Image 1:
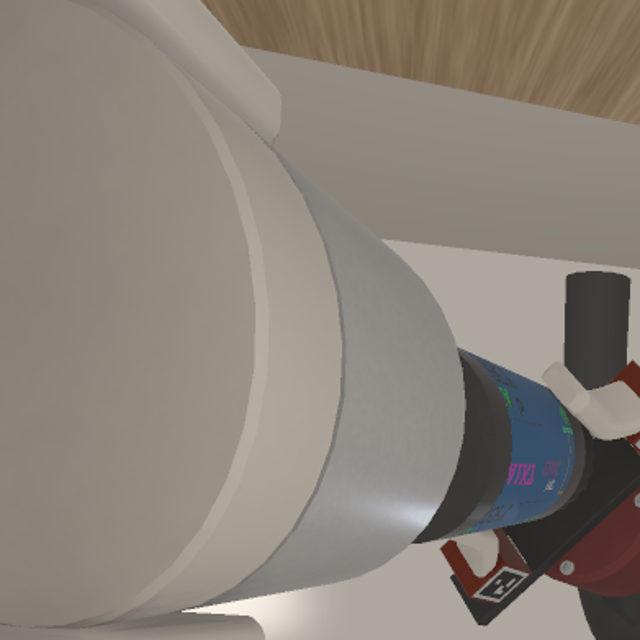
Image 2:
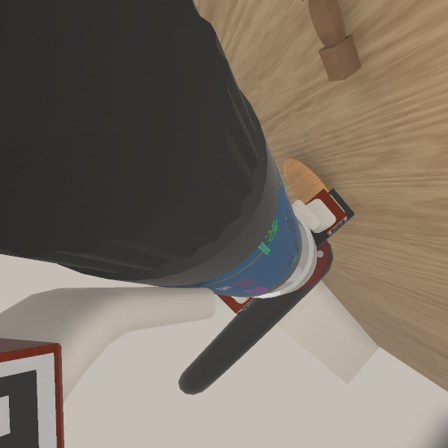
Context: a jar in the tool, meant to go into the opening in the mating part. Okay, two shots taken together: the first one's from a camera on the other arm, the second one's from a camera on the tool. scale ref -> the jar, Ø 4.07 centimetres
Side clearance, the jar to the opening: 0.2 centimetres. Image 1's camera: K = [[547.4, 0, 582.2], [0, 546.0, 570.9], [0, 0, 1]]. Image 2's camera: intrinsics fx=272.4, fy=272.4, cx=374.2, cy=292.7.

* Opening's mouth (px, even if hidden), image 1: (302, 410)
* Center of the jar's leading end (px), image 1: (393, 439)
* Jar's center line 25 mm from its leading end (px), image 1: (459, 446)
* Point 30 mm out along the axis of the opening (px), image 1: (412, 439)
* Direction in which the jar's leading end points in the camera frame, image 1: [-0.29, 0.16, -0.94]
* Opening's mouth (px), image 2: (261, 247)
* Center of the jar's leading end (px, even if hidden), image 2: (247, 244)
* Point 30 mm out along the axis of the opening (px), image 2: (241, 237)
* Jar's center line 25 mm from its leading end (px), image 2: (222, 224)
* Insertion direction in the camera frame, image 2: [-0.16, -0.04, 0.99]
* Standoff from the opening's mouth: 28.0 mm
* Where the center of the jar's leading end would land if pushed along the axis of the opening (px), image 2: (265, 252)
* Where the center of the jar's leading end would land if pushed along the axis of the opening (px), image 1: (285, 412)
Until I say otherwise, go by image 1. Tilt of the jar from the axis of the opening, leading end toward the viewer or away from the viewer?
Away
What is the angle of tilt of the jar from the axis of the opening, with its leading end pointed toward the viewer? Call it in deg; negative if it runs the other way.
-3
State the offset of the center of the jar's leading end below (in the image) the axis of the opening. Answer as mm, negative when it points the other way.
0.9
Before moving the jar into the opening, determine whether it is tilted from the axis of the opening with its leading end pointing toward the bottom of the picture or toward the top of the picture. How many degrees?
5 deg down
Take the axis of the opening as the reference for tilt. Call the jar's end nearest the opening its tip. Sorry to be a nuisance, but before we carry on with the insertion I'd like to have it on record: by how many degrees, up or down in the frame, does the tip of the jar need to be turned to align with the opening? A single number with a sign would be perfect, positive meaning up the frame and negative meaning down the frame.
+5°
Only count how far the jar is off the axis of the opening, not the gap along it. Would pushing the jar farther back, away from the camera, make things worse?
Yes
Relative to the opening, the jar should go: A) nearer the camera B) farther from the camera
A
